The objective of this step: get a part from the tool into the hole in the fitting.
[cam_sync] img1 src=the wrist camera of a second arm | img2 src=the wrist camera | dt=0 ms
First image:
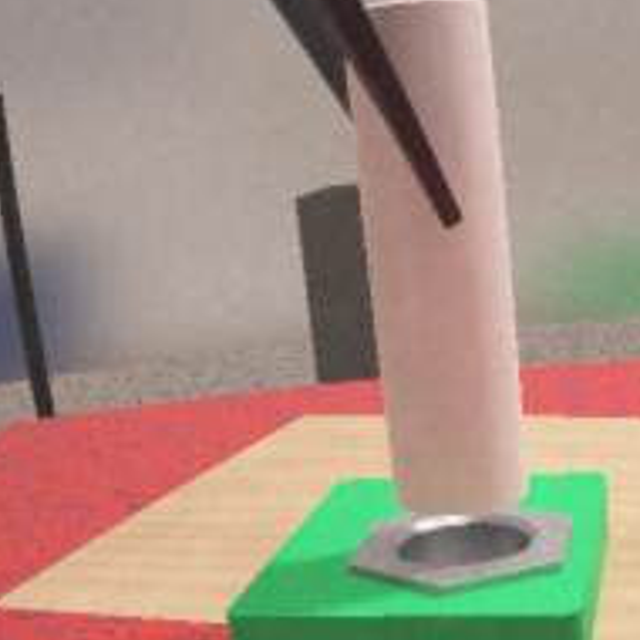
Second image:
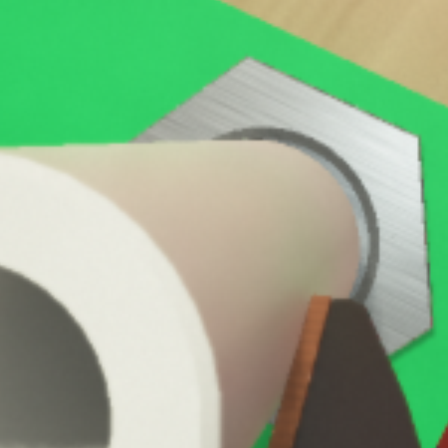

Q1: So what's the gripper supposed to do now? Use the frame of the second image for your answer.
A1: It's lined up and straight, so guide it straight in.
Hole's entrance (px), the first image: (463, 538)
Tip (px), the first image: (461, 494)
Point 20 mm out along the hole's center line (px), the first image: (456, 465)
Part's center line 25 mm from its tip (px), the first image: (452, 400)
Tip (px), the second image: (251, 247)
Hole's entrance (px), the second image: (262, 244)
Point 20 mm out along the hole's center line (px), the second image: (244, 255)
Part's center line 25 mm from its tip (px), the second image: (224, 263)
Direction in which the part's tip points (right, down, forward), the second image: [0.16, -0.10, 0.98]
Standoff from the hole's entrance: 12.1 mm
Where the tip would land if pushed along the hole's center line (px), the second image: (262, 241)
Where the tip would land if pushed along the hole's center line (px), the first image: (465, 537)
